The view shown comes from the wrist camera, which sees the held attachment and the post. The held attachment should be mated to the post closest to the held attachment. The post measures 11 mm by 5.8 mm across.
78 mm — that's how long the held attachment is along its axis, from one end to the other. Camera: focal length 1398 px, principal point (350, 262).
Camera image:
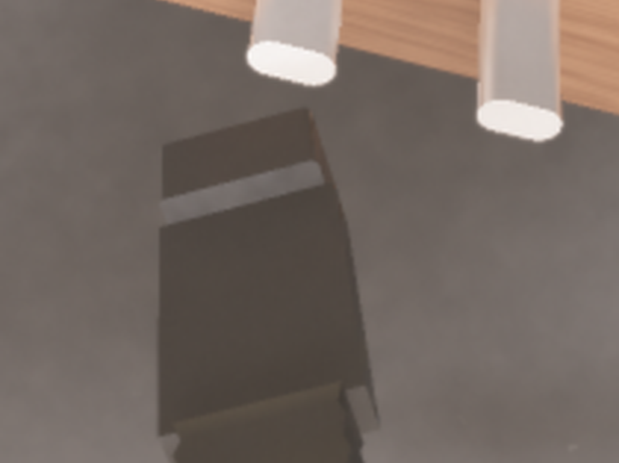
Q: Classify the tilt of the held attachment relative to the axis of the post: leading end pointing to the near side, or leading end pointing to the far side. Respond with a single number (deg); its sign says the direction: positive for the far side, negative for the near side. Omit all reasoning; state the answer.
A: 16

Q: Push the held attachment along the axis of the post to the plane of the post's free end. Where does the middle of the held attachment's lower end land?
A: (263, 79)

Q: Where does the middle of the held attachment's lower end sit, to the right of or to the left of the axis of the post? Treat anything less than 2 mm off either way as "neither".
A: left

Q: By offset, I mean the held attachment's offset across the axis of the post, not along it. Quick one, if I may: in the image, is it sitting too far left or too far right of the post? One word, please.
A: left

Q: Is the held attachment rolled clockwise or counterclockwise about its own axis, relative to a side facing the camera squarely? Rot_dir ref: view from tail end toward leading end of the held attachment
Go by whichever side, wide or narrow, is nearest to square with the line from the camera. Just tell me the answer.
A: counterclockwise

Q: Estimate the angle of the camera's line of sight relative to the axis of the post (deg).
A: 46°

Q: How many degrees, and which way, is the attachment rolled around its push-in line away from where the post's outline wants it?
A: 30° counterclockwise.

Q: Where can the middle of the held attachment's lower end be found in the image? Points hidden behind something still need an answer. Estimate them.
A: (250, 168)

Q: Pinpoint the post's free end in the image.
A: (291, 63)

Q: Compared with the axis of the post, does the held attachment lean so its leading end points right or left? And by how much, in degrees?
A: left, 7°

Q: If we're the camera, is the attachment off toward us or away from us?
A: away from us

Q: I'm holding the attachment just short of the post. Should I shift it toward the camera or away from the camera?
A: I should shift it toward the camera.

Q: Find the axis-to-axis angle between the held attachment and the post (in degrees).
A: 18°
